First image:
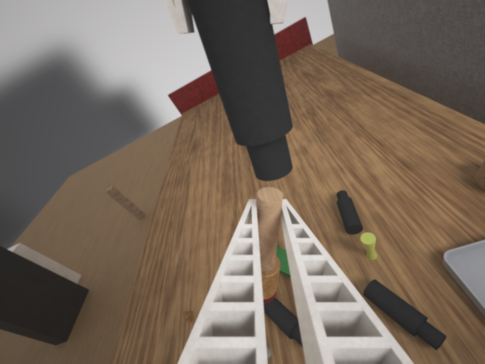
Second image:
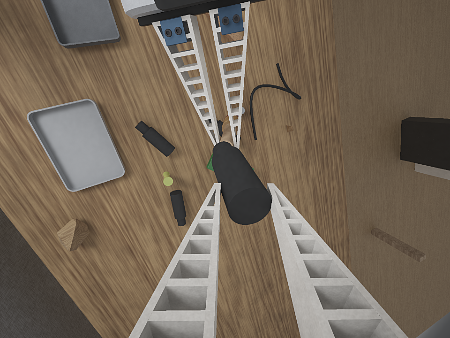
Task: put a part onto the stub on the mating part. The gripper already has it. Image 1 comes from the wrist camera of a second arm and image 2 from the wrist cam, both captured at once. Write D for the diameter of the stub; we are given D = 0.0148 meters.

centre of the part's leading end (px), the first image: (273, 170)
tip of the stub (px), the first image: (270, 194)
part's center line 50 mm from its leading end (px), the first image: (245, 67)
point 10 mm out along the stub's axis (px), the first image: (271, 179)
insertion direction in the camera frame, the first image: [-0.01, 0.84, 0.55]
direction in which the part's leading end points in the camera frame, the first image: [0.29, 0.83, 0.48]
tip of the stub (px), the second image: (225, 147)
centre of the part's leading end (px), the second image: (222, 151)
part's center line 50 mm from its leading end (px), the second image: (235, 177)
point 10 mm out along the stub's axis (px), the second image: (224, 151)
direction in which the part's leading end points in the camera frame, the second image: [-0.22, -0.47, 0.86]
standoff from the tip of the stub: 17.6 mm
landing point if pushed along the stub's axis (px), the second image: (224, 144)
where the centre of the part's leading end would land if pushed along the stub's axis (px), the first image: (271, 198)
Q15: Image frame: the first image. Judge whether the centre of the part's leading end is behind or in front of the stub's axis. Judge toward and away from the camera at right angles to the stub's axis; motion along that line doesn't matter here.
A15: in front
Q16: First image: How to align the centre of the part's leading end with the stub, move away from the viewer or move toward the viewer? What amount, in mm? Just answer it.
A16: away, 3.3 mm
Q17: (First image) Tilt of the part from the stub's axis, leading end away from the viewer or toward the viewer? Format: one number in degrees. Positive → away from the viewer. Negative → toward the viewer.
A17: -1
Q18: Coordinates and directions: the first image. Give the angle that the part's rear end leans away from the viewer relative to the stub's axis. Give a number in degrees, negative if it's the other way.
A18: 1
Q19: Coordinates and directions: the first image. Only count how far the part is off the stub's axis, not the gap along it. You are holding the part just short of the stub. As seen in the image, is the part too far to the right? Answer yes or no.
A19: Yes
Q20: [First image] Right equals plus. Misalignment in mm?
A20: 1.0 mm
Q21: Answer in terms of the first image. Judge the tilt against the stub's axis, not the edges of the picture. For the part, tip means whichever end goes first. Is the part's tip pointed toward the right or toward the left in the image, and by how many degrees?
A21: Toward the right, 17°
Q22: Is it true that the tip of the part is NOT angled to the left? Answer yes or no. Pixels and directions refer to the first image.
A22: yes
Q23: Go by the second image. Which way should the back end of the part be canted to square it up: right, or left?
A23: It should be canted left.
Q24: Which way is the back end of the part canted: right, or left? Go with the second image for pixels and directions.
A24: It's canted right.
